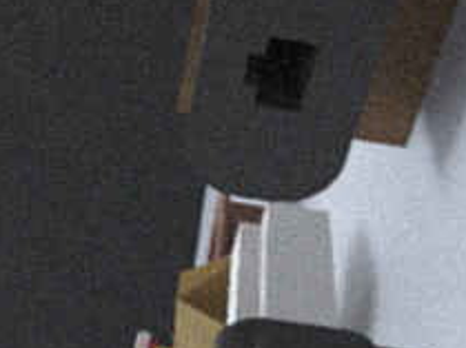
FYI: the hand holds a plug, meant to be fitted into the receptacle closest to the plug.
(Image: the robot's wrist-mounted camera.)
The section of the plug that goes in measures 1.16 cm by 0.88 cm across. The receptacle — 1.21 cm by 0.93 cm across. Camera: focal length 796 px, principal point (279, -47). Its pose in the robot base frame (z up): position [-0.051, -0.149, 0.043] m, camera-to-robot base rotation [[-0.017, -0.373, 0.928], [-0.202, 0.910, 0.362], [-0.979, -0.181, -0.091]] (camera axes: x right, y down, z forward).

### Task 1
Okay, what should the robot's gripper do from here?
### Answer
It's lined up and straight, so slide it straight in.

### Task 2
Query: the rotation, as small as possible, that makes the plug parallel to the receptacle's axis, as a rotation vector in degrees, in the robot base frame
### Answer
[0, 0, 0]

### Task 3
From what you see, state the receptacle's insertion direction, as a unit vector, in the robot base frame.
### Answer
[1.00, -0.09, 0.00]
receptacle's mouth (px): (285, 75)
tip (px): (286, 244)
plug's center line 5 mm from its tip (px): (287, 283)
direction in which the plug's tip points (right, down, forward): [0.00, -0.45, 0.89]
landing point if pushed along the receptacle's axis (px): (285, 75)
